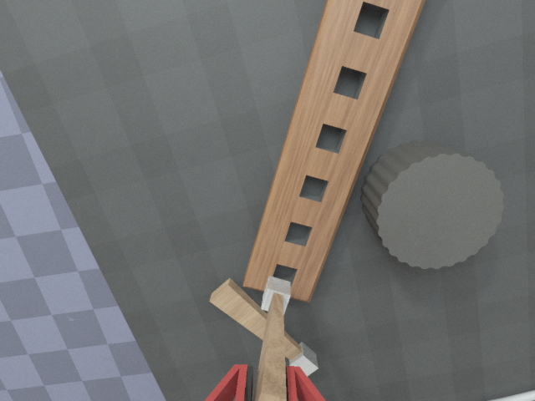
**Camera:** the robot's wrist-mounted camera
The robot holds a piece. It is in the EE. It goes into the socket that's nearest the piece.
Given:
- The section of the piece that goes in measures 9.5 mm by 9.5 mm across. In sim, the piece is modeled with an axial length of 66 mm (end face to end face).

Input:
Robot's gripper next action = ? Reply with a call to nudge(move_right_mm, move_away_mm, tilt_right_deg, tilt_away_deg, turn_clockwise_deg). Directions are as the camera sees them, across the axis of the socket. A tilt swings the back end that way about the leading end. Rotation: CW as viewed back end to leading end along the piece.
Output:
nudge(3.4, 0.7, 2, 7, 0)
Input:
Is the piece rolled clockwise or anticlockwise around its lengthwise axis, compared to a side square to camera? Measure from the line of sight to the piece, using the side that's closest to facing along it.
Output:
clockwise
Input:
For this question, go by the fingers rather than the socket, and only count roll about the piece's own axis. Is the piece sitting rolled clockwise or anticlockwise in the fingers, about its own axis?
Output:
clockwise
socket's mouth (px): (284, 275)
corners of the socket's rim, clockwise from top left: (276, 263), (297, 269), (291, 286), (271, 281)
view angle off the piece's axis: 28 degrees
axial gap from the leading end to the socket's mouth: 10.7 mm
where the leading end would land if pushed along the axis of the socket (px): (276, 274)
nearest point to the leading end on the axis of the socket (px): (284, 289)
